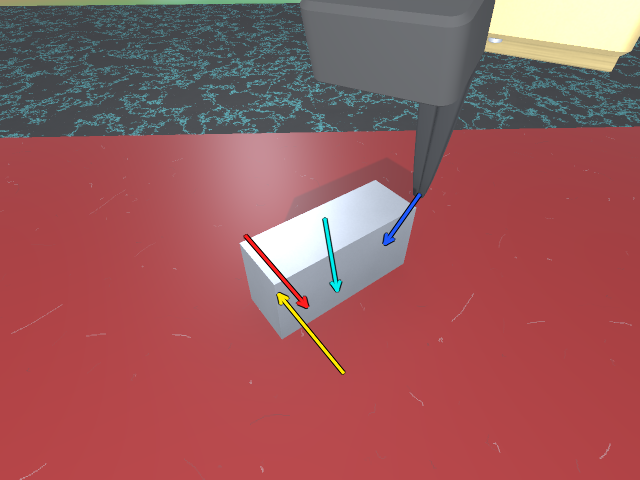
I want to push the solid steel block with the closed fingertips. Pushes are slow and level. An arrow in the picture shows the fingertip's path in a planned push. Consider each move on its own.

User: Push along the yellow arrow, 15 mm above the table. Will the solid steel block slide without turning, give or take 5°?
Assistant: No

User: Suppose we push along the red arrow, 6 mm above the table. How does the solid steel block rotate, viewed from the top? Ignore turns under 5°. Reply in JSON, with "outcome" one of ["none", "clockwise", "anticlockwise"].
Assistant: {"outcome": "anticlockwise"}
